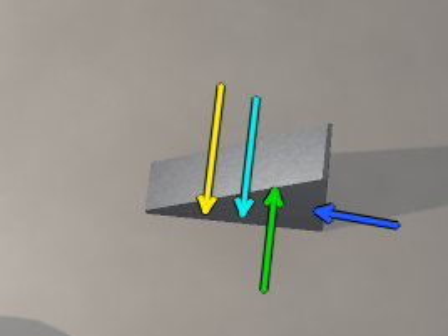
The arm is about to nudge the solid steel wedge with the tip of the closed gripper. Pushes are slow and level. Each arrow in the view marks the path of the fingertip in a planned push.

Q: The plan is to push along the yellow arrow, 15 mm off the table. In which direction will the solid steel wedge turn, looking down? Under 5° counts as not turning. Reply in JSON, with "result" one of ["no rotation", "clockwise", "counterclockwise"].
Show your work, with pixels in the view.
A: The push goes from [221, 86] to [205, 211].
In the view, it goes mostly down.
The center of mass is at [260, 184].
The push's line passes left of the center of mass.
Pushing down, left of the center of mass, turns it counterclockwise.
Answer: {"result": "counterclockwise"}
